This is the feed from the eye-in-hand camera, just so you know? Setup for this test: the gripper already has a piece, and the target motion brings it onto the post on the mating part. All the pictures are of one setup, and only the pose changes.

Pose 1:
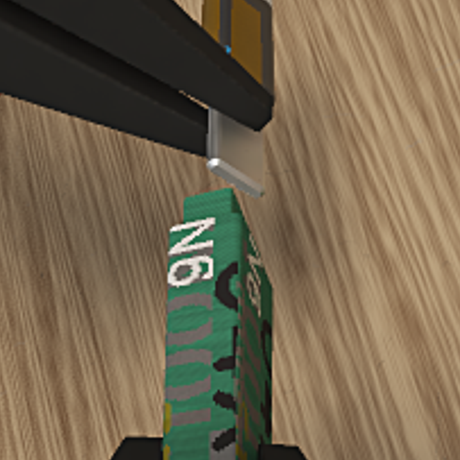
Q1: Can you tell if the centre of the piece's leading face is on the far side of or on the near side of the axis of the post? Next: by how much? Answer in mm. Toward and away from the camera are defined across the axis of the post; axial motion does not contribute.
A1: 1.8 mm to the near side
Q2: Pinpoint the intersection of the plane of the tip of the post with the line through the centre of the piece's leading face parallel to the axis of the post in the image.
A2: (224, 174)
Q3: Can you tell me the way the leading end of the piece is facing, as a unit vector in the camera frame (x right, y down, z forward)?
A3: [0.05, -0.81, 0.58]
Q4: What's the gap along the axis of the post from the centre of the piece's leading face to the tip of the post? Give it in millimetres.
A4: 13.6 mm

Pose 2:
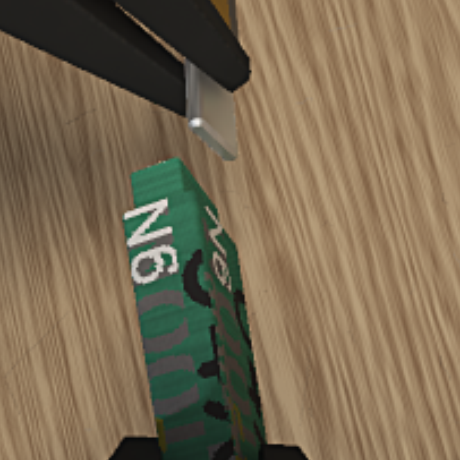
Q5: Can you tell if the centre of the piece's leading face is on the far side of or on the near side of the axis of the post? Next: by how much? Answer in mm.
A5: 7.5 mm to the near side
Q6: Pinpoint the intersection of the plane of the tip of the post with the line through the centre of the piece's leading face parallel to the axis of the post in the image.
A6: (172, 117)
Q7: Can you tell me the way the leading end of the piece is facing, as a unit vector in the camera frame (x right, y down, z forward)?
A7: [-0.13, -0.91, 0.39]
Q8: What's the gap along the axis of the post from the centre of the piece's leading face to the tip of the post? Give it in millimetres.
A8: 17.4 mm

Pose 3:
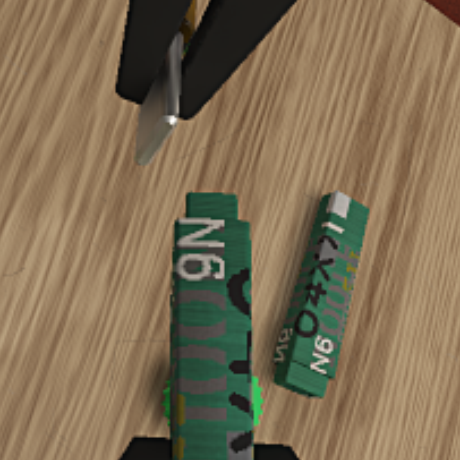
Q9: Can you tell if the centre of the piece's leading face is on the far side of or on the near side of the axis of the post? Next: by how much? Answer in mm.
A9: 5.8 mm to the far side
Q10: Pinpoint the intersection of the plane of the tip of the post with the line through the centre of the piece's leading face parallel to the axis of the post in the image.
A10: (210, 171)
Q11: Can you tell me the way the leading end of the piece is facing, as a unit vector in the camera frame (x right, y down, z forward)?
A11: [0.02, -0.81, 0.59]
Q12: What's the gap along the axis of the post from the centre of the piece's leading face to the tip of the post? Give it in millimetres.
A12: 15.2 mm

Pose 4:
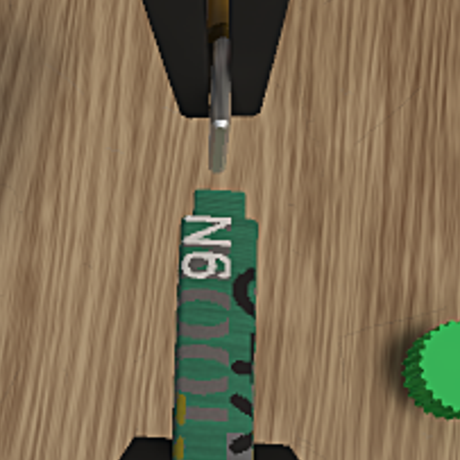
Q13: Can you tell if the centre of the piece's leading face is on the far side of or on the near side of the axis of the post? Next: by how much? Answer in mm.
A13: 0.0 mm
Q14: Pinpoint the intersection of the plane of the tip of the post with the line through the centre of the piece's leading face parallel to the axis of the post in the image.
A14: (218, 150)
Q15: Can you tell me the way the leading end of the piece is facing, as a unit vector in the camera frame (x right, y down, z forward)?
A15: [0.05, -0.81, 0.58]
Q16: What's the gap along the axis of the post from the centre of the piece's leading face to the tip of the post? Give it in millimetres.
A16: 20.1 mm

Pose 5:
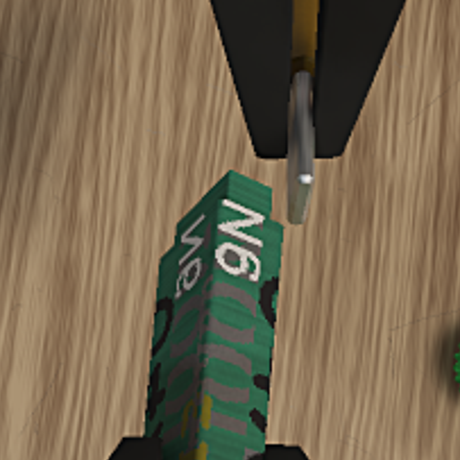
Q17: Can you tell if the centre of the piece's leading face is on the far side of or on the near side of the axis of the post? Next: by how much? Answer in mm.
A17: 3.0 mm to the near side
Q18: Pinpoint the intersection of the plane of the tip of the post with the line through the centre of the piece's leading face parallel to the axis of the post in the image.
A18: (223, 194)
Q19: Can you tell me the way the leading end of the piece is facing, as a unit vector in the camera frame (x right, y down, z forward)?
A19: [0.10, -0.87, 0.48]
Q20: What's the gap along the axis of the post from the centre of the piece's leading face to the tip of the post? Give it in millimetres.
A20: 2.8 mm

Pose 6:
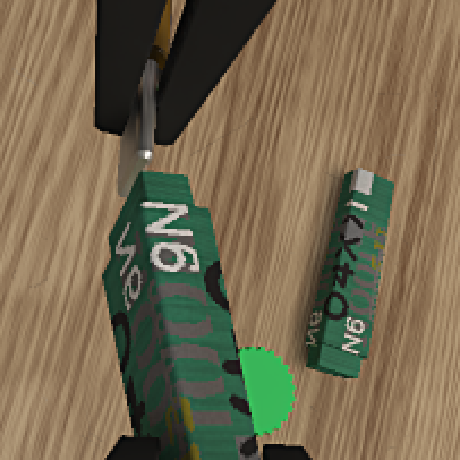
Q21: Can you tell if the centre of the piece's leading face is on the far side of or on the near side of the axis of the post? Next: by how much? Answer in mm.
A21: 7.3 mm to the near side
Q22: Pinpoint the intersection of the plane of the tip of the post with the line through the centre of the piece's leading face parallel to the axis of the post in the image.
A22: (149, 150)
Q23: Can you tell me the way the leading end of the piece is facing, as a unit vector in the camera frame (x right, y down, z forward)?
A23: [-0.17, -0.87, 0.47]
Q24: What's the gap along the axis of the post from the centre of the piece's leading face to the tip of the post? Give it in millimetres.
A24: 13.7 mm

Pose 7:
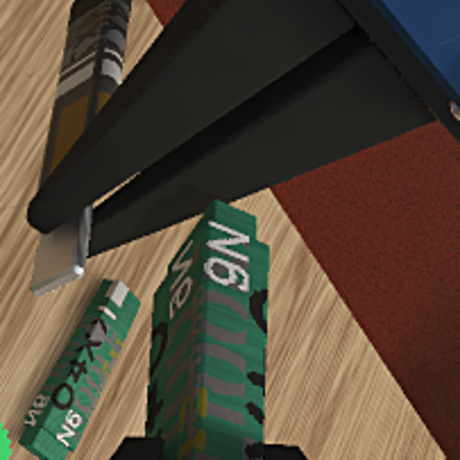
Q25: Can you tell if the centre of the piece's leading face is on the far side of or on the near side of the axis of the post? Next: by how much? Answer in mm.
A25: 19.0 mm to the near side
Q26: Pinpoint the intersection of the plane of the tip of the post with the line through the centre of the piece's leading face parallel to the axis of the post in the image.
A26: (211, 232)
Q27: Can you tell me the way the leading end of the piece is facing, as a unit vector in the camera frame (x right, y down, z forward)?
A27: [0.06, -0.77, 0.64]
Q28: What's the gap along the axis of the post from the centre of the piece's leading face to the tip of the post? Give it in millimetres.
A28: 2.2 mm

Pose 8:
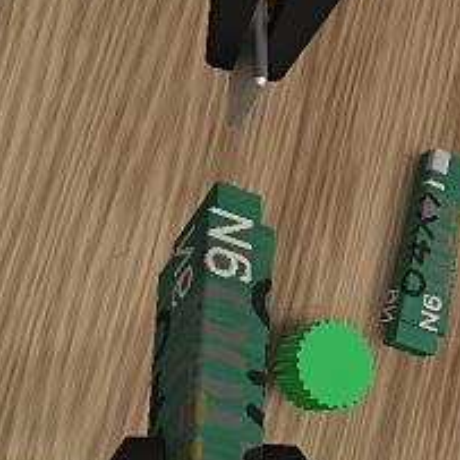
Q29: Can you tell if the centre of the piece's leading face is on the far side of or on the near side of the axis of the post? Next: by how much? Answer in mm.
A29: 2.0 mm to the far side
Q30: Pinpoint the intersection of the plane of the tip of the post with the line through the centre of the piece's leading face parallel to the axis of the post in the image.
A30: (221, 114)
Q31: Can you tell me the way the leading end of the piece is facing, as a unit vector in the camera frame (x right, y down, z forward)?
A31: [0.07, -0.83, 0.55]
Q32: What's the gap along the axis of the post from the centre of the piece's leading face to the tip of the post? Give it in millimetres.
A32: 27.9 mm
